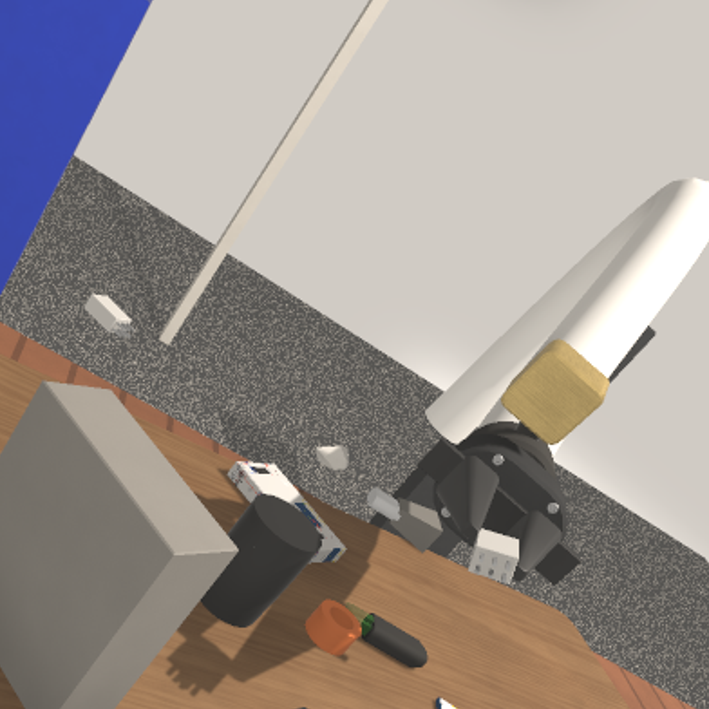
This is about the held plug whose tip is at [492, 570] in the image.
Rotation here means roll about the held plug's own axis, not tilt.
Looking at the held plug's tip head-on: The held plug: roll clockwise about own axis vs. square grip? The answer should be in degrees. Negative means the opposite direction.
-26
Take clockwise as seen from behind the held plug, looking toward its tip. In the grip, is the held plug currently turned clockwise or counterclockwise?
Clockwise
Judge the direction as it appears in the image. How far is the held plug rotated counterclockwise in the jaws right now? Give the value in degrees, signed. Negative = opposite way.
26
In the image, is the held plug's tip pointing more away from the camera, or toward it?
Toward
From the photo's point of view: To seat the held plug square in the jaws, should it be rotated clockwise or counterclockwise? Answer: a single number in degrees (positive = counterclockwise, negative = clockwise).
-26
